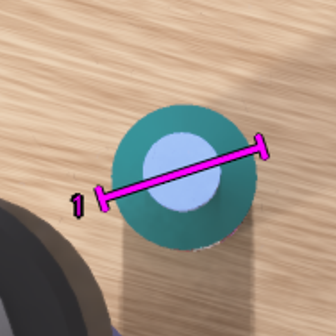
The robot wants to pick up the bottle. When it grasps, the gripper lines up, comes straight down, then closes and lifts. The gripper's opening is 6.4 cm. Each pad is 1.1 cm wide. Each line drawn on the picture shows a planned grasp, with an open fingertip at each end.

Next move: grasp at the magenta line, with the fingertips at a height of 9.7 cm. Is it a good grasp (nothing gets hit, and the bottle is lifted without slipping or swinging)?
Yes.
